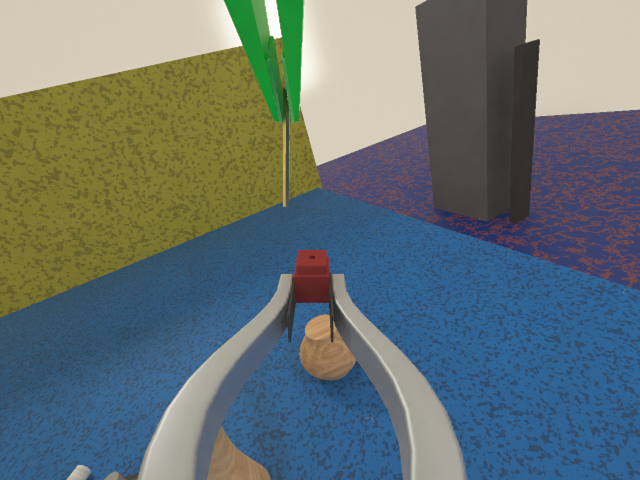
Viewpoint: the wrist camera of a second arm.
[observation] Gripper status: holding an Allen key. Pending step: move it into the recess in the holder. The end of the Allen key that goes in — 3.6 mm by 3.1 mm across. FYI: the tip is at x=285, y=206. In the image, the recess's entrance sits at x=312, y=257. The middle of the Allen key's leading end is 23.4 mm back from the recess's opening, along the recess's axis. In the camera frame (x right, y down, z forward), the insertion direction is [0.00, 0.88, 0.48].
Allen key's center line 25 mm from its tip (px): x=286, y=159
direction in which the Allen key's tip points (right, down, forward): [-0.06, 0.86, 0.51]
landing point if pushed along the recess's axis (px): x=288, y=243
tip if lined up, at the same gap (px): x=311, y=217

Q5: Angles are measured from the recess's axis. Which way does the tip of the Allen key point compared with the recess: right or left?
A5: Left

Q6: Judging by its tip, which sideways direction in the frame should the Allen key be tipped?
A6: Right

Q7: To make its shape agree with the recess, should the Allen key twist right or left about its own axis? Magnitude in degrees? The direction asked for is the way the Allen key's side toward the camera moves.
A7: Unclear from this view: probably between 37 degrees left and 28 degrees right. I'd look again from closer, or from another side.

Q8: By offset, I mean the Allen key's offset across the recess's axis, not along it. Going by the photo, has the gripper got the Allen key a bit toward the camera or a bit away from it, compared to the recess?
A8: A bit away from the camera, 15.9 mm.

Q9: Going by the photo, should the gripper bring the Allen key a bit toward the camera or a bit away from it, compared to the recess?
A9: A bit toward the camera, 15.9 mm.

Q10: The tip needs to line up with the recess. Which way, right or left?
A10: right

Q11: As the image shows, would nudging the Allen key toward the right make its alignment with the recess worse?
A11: No

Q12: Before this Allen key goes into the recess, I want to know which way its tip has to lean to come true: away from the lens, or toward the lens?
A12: Toward the lens

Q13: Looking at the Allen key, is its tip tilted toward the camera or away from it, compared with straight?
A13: away
